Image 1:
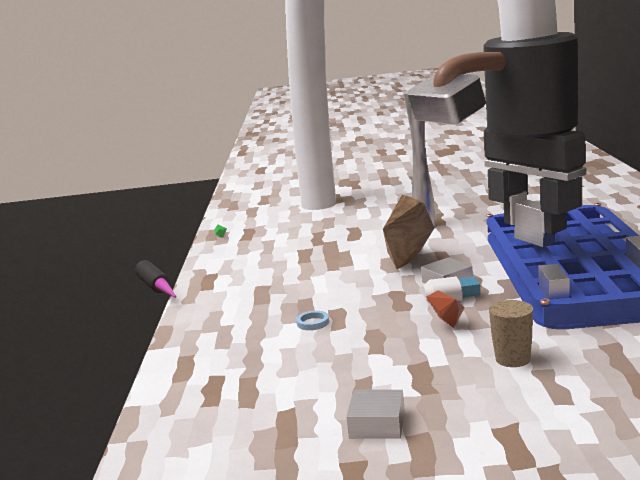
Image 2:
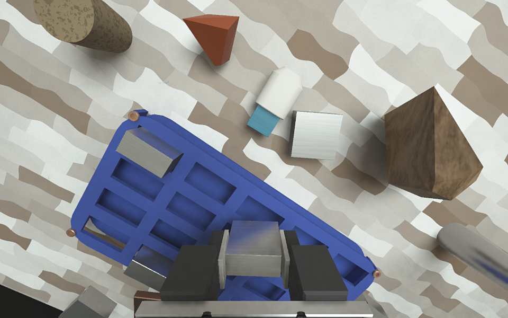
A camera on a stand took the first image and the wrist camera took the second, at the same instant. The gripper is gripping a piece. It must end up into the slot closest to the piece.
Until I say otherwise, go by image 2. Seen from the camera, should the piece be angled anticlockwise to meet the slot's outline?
No

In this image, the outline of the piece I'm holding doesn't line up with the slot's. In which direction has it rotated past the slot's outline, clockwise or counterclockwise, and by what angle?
Counterclockwise, 35°.

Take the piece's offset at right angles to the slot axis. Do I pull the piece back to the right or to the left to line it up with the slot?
right

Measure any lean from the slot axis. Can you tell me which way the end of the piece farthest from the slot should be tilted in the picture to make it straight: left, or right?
Right

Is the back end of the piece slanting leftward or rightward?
It slants leftward.

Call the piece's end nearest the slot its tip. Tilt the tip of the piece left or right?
Left

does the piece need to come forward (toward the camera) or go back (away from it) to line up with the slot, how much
forward, 5.2 mm
